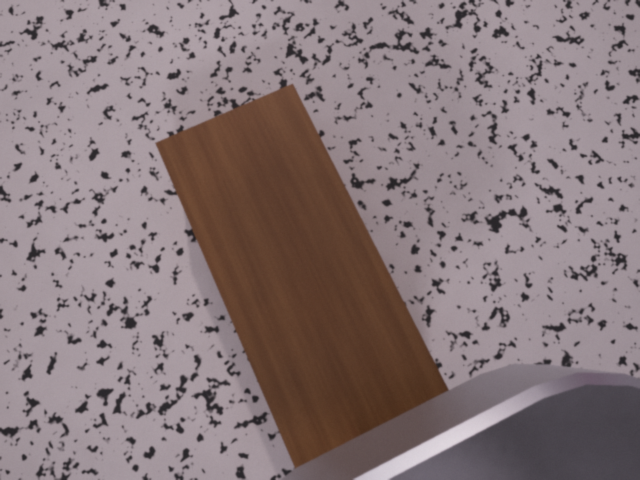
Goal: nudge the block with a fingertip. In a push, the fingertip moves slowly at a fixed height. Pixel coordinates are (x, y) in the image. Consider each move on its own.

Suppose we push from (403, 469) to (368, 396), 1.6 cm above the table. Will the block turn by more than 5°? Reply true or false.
false

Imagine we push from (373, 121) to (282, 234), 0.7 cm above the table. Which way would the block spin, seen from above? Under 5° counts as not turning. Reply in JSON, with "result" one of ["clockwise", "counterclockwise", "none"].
{"result": "counterclockwise"}

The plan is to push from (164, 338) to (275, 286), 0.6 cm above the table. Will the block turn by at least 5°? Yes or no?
No

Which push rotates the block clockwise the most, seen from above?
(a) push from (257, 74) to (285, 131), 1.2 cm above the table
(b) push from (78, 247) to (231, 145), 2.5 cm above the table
(b)

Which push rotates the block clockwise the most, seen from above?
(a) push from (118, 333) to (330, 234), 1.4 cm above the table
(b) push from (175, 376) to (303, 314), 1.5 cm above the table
(a)

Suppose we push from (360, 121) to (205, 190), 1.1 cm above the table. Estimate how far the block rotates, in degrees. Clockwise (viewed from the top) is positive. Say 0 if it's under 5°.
-40

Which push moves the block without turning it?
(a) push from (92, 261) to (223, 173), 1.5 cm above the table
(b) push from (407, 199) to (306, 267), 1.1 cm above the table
(b)

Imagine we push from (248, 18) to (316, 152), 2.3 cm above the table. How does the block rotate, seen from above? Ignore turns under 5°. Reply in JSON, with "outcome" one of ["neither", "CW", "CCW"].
{"outcome": "CW"}

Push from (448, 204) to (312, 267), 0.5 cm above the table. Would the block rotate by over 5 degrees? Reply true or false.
false

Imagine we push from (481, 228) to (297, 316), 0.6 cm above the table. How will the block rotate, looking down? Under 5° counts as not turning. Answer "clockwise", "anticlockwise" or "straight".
clockwise
